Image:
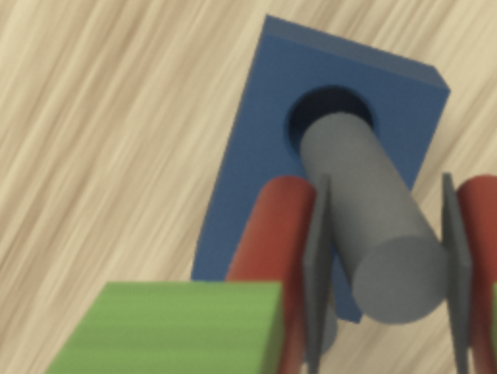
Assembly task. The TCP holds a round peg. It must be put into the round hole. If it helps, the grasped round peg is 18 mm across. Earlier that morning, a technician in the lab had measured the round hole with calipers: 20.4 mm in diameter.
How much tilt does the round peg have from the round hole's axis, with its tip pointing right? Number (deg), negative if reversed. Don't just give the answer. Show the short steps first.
Tip at (338, 149)
50 mm back along its center line: (392, 258)
If it were straight, that would be at (357, 246)
The difference has a component of 32.6 px right
At about 5.59 px/mm, that's 32.6 / 5.59 = 5.8 mm
Its back end leans asin(5.8 / 50) = 7° that way, so its tip points left
=> -7
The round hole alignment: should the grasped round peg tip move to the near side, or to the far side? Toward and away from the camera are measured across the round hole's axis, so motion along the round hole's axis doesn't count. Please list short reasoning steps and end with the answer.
Tip at (338, 149), round hole at (331, 131)
Gap along the axis ≈ 3.2 mm
Pushed straight in, it lands at (337, 144)
Its miss has a component of 13.6 px to the far side
Scale that way ≈ 3.99 px/mm
Offset = 13.6 / 3.99 = 3.4 mm
=> near side
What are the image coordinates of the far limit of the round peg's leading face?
(344, 182)
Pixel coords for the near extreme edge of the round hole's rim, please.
(323, 90)
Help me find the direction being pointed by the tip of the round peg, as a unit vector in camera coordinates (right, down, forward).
[-0.17, -0.41, 0.90]
